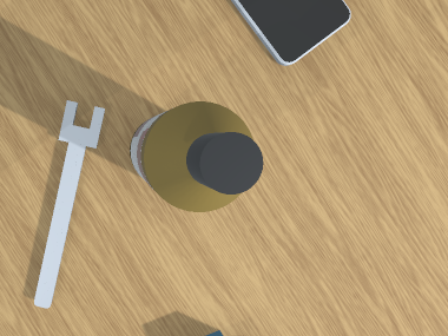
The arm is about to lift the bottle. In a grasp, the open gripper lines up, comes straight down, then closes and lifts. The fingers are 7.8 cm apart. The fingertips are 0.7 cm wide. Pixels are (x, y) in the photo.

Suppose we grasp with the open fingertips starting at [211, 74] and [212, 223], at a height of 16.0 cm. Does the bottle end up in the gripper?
Yes
